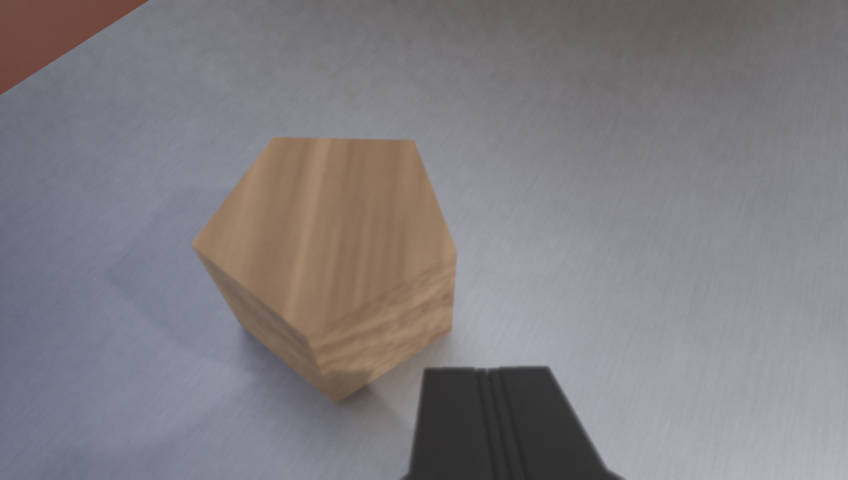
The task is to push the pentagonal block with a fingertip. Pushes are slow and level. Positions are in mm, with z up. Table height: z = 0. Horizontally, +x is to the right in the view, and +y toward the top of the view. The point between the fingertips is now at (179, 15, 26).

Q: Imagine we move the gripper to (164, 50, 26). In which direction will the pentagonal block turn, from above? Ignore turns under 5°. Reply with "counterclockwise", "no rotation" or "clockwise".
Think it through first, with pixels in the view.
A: The push goes from (485, 416) to (401, 249).
In the view, it goes mostly up.
The center of mass is at (340, 260). Projected to the push's height, it's at (334, 235).
The push's line passes right of the center of mass.
Pushing up, right of the center of mass, turns it counterclockwise.
Answer: counterclockwise
